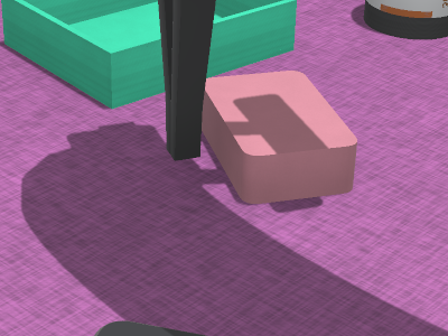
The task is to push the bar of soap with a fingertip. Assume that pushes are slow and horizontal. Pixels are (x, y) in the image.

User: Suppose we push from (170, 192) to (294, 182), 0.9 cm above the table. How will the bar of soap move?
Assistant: It slides, and turns counterclockwise by about 25° (seen from above).
